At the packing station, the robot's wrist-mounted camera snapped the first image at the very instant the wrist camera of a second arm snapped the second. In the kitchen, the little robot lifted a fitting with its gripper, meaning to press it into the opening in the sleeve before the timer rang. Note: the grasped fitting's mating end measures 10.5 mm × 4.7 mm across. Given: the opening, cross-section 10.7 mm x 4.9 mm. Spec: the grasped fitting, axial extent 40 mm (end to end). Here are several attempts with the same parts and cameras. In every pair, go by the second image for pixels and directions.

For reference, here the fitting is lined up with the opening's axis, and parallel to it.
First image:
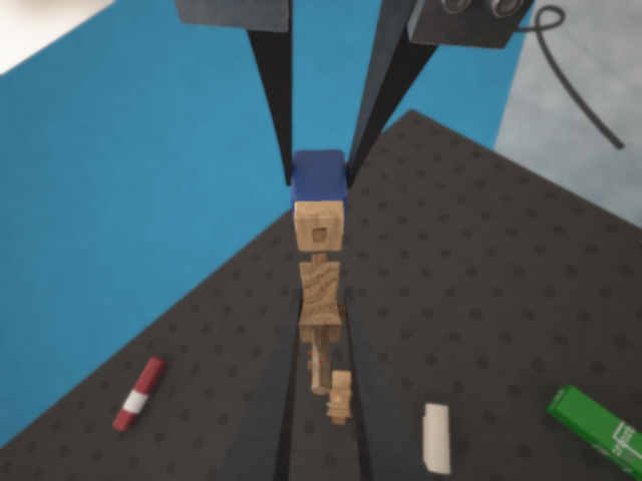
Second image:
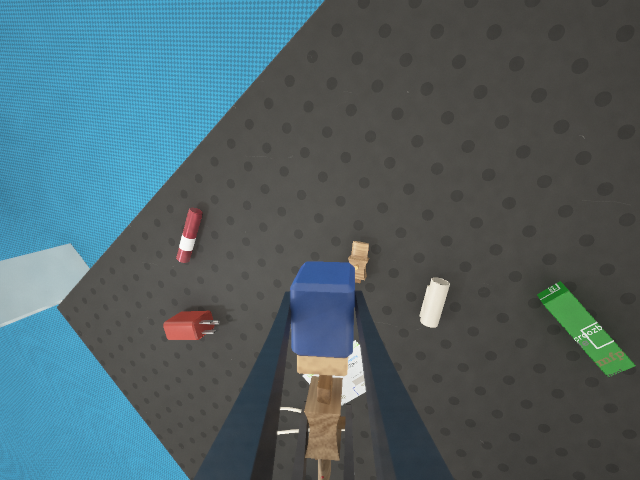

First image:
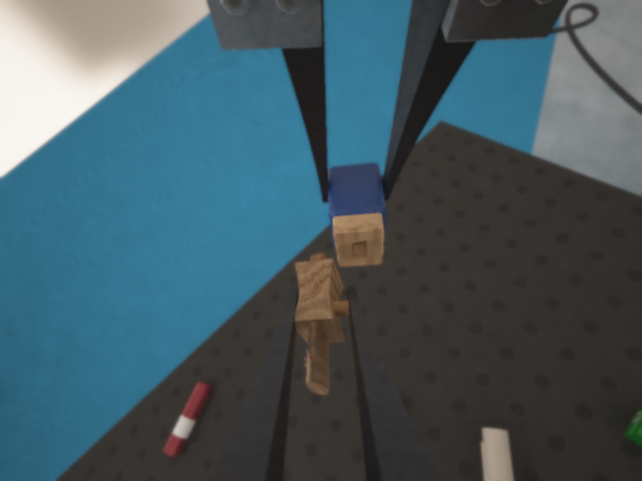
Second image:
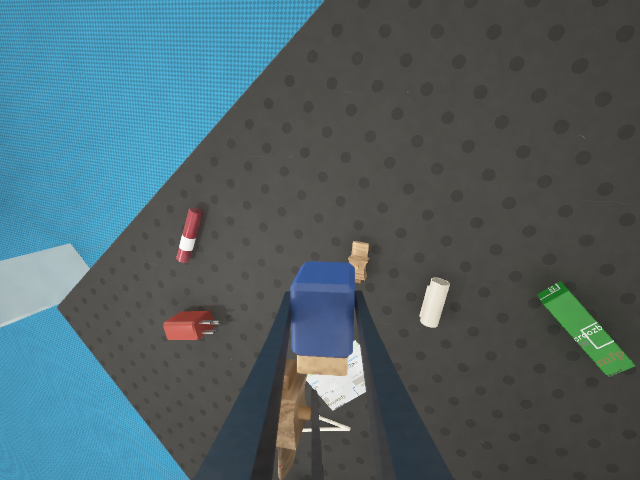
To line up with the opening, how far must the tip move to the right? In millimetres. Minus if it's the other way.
13.3
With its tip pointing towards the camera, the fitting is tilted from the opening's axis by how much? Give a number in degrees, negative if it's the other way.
-1
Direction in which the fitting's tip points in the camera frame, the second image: [0.02, -0.97, -0.24]
